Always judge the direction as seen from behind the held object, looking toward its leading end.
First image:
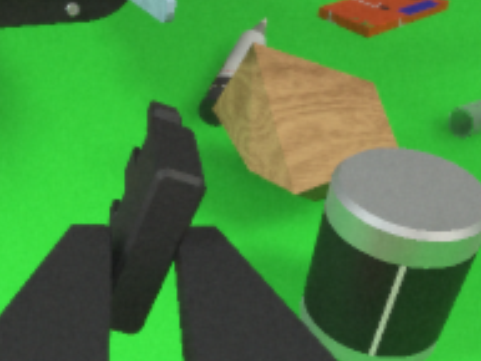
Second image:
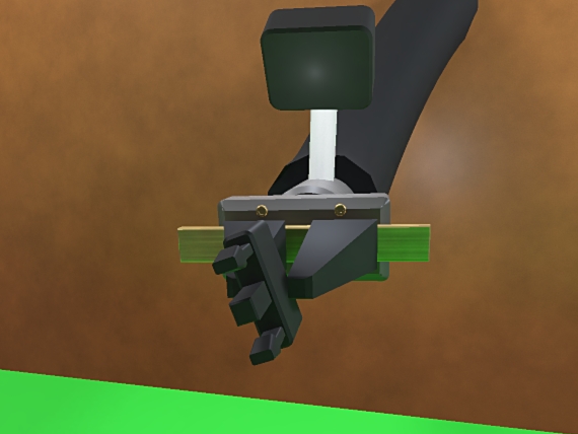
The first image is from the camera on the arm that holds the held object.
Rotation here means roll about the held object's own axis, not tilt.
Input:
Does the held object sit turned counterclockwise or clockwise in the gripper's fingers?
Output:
clockwise

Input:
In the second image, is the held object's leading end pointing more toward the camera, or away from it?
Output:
toward
